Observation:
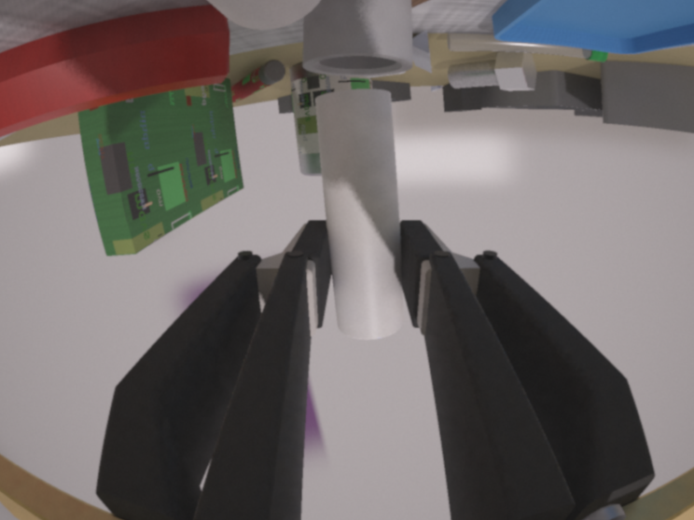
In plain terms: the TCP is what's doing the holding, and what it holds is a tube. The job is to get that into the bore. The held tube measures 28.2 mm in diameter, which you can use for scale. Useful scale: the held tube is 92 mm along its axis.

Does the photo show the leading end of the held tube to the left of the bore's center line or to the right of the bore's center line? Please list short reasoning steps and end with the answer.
Tip at (352, 96), bore at (357, 66)
Gap along the axis ≈ 12.8 mm
Pushed straight in, it lands at (352, 63)
Its miss has a component of 4.8 px to the left
Scale that way ≈ 2.63 px/mm
Offset = 4.8 / 2.63 = 1.8 mm
So: left

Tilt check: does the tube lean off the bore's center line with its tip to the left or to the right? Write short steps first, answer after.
Tip at (352, 96)
50 mm back along its center line: (363, 226)
If it were straight, that would be at (353, 225)
The difference has a component of 10.1 px to the right
At about 2.57 px/mm, that's 10.1 / 2.57 = 3.9 mm
Its back end leans asin(3.9 / 50) = 4° that way, so its tip points to the left
So: left

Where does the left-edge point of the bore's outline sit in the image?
(318, 66)

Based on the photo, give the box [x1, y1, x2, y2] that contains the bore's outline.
[318, 57, 396, 73]

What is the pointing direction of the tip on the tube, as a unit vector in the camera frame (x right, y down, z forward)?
[-0.08, -0.97, -0.24]

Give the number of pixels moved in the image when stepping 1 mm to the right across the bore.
2.6

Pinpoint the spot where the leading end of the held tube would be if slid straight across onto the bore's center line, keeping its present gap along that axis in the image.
(357, 97)

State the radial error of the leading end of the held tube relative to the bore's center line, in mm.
5.2
